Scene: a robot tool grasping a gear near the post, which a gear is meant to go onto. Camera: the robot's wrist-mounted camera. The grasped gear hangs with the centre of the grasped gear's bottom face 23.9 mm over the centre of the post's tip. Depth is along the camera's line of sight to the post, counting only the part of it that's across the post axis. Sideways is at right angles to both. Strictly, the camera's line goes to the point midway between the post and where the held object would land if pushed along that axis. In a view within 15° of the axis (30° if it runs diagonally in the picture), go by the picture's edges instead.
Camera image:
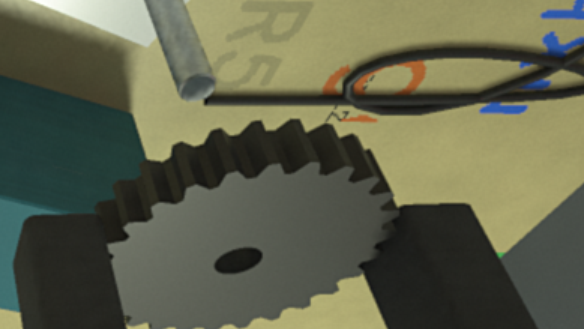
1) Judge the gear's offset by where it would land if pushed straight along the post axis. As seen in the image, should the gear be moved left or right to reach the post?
Right
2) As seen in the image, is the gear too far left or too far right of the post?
Too far left
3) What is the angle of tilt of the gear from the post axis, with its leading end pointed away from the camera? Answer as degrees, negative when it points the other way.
-1
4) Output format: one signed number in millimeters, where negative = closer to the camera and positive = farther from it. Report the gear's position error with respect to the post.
1.4
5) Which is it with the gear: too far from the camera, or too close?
Too far from the camera, 1.4 mm.
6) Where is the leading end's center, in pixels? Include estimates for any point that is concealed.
(223, 219)
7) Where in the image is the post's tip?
(198, 89)
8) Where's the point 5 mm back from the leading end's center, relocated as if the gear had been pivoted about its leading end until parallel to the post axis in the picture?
(234, 247)
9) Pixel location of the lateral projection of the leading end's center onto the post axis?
(244, 206)
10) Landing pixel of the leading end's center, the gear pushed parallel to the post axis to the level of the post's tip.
(180, 102)
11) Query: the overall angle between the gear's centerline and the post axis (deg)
1 degree
